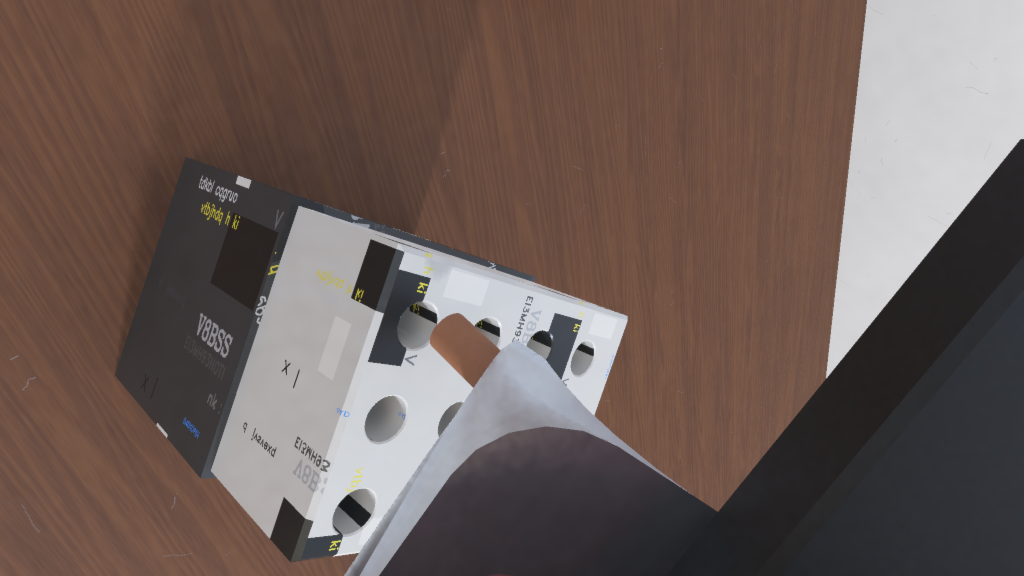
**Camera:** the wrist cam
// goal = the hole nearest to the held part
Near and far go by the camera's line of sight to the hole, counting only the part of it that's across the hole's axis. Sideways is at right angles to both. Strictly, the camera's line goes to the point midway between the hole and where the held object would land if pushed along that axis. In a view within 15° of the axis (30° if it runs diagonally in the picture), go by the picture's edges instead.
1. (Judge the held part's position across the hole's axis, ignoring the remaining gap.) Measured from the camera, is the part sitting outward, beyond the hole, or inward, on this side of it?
Outward

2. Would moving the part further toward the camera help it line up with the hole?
Yes

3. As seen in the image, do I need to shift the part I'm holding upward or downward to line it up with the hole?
downward

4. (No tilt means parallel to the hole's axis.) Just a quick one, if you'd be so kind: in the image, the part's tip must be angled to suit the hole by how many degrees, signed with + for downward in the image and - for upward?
+15°

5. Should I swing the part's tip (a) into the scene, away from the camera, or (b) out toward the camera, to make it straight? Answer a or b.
a

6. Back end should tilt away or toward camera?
toward

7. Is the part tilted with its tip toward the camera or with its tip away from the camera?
It's tilted 13° with its tip toward the camera.
